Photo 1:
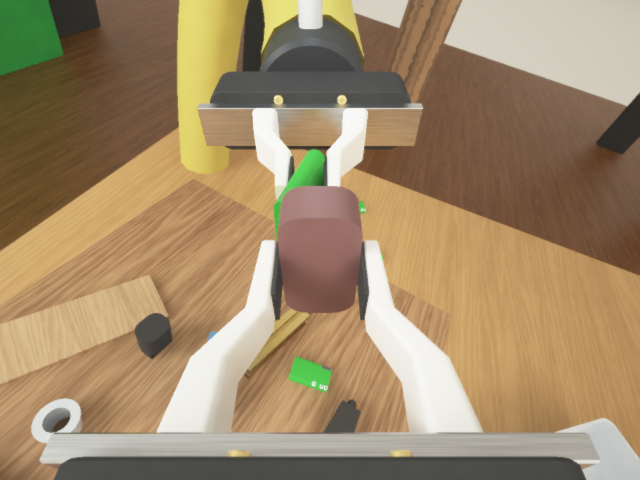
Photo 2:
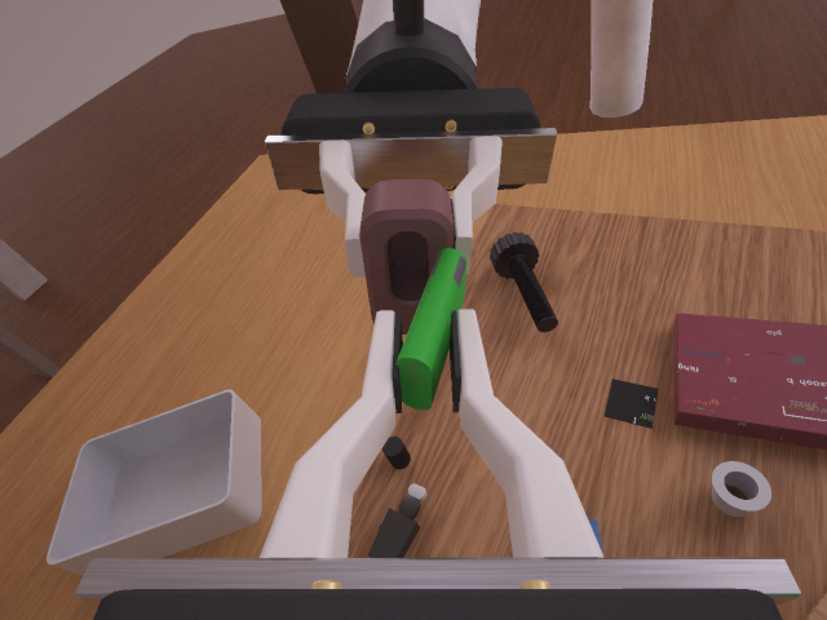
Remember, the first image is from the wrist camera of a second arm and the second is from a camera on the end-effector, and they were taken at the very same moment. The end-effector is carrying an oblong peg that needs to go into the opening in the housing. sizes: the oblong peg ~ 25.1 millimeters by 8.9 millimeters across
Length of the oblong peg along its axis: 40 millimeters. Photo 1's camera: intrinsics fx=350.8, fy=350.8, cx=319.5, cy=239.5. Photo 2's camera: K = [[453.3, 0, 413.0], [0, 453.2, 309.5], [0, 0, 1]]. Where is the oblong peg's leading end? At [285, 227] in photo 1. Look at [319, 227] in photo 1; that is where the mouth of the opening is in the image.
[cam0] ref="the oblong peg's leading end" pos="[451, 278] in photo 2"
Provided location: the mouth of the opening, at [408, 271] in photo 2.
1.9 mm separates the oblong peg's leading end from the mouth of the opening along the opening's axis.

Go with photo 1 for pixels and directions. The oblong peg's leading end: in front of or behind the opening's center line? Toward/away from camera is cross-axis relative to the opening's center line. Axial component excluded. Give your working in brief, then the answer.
Photo 1: tip at [285, 227], opening at [319, 227]
Photo 2: tip at [451, 278], opening at [408, 271]
Let g be the gap along the axis, d the offset away from photo 1's camera, and s the offset to the right in photo 1
s ≈ -13.0 mm
In photo 1 it looks 0.0 mm out along the axis: 0.7 g - 0.71 d - 0.05 s = 0.0
In photo 2 it looks 2.1 mm out along the axis: 0.67 g + 0.74 d + 0.09 s = 2.1
Solving: g = 1.9 mm, d = 2.7 mm
Final answer: Behind
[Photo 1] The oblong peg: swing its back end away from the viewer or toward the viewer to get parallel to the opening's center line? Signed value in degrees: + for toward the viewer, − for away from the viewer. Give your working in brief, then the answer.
Tip at [285, 227]
30 mm back along its center line: [309, 185]
If it were straight, that would be at [290, 180]
The difference has a component of 1.7 px away from the viewer
At about 1.79 px/mm, that's 1.7 / 1.79 = 0.9 mm
Its back end leans asin(0.9 / 30) = 2° that way, so its tip points toward the viewer
Final answer: 2
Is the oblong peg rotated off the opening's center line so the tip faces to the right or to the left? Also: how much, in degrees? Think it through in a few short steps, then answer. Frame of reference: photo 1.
Tip at [285, 227]
30 mm back along its center line: [309, 185]
If it were straight, that would be at [290, 180]
The difference has a component of 19.3 px to the right
At about 2.23 px/mm, that's 19.3 / 2.23 = 8.7 mm
Its back end leans asin(8.7 / 30) = 17° that way, so its tip points to the left
Final answer: Left, 17°
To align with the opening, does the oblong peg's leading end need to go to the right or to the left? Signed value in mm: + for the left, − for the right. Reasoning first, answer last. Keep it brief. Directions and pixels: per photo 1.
Tip at [285, 227], opening at [319, 227]
Gap along the axis ≈ 1.9 mm
Pushed straight in, it lands at [285, 230]
Its miss has a component of 33.8 px to the left
Scale that way ≈ 2.6 px/mm
Offset = 33.8 / 2.6 = 13.0 mm
Final answer: -13.0
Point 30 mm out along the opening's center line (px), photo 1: [319, 179]
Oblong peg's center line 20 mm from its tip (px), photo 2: [434, 328]
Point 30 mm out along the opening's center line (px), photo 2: [407, 346]
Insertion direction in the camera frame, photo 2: [0.01, -0.73, 0.69]
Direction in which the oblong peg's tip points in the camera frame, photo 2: [0.29, -0.74, 0.61]
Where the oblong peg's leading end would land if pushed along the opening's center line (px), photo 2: [451, 274]
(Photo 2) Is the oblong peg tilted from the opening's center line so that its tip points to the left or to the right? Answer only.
Right
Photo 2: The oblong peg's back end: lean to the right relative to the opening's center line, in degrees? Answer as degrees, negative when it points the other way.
-17
